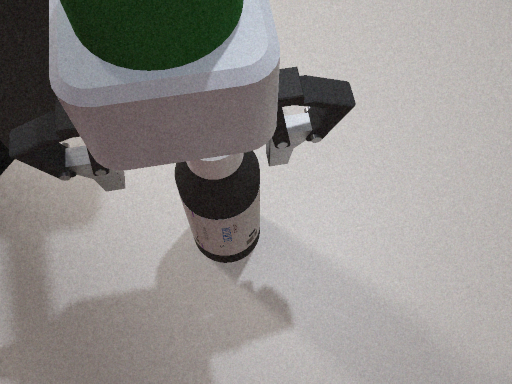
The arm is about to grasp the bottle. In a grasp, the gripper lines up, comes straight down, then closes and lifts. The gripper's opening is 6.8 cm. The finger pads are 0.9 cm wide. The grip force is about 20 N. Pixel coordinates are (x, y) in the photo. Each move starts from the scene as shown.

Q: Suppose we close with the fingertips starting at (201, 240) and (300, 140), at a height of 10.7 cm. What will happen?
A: The fingers miss it, and close on air.

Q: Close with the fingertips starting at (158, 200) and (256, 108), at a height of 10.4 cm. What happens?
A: It's held firmly, and lifts cleanly.

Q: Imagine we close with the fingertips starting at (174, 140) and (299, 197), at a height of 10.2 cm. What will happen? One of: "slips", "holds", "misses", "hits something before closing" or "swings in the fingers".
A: holds

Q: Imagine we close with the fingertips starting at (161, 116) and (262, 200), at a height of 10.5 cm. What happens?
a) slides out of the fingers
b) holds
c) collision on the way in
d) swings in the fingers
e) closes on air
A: b

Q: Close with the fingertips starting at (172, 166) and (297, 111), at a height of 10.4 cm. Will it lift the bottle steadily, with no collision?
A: Yes.

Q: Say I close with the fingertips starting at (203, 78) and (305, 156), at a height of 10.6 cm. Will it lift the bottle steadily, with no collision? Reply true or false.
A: false
